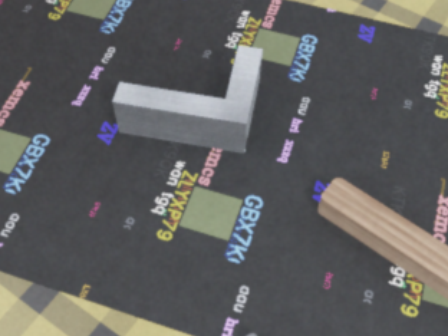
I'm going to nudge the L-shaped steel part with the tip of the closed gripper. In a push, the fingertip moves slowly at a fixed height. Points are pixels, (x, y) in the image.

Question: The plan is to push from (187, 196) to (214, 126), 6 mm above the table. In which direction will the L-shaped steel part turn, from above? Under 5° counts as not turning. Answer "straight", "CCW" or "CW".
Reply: CCW
